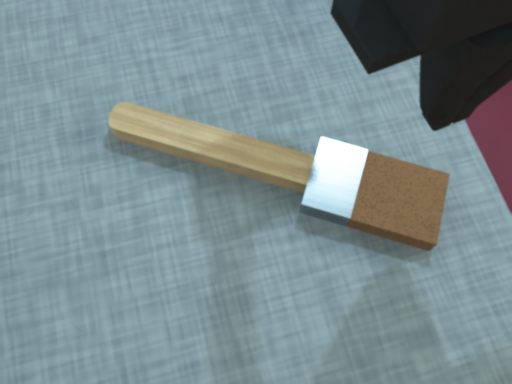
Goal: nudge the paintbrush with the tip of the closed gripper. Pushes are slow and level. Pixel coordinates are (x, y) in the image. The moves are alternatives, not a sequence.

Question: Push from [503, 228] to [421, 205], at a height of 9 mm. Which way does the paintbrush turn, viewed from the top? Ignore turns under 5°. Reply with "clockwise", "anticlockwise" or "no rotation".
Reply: no rotation

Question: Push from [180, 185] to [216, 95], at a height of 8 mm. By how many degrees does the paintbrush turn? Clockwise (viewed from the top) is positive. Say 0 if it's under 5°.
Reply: 27

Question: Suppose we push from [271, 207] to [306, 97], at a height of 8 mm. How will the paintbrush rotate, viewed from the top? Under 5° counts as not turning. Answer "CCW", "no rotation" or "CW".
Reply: CW

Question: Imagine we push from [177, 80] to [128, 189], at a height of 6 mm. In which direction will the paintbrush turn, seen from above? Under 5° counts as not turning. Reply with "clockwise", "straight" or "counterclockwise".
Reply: counterclockwise

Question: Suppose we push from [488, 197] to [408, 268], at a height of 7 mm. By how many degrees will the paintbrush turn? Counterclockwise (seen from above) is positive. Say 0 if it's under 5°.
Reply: -17

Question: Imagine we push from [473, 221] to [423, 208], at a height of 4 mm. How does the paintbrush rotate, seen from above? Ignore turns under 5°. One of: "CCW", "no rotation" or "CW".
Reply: no rotation
